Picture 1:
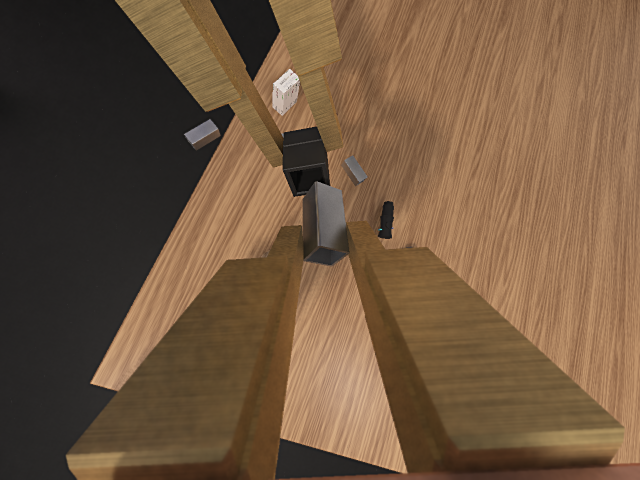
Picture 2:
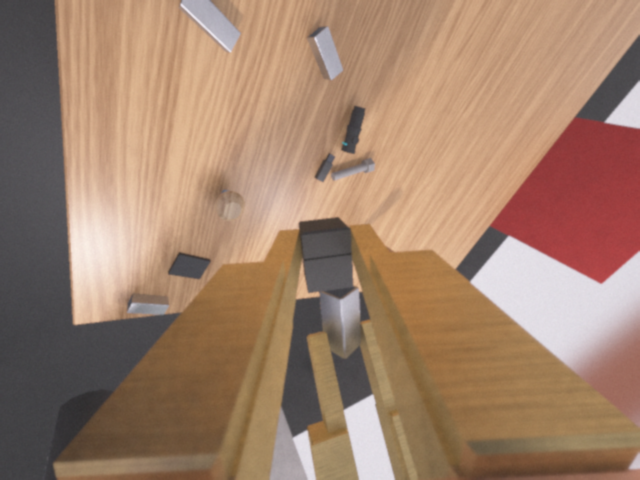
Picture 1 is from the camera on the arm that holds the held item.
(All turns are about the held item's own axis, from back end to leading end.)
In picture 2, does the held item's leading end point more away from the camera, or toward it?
Toward
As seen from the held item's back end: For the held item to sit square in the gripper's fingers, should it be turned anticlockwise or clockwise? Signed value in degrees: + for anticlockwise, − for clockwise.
32
